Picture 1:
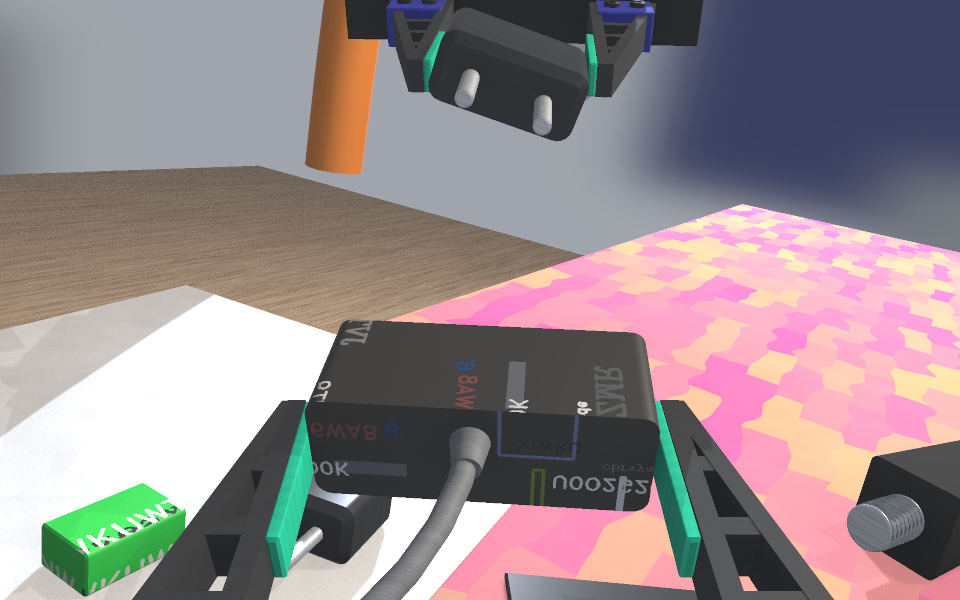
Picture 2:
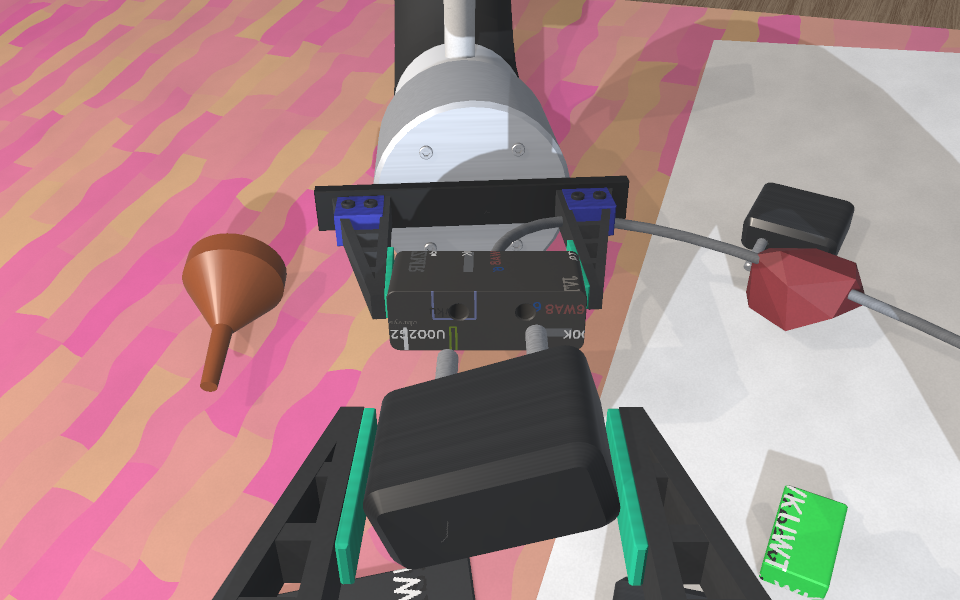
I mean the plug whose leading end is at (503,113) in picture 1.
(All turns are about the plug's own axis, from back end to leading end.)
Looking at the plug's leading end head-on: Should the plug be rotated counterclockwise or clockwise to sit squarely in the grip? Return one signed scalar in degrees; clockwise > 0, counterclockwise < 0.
-18
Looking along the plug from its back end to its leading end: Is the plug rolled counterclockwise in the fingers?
yes
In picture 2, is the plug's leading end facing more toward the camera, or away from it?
away
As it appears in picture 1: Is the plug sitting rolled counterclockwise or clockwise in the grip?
clockwise
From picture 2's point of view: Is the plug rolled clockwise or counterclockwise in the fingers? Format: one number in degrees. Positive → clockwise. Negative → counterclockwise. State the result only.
-18
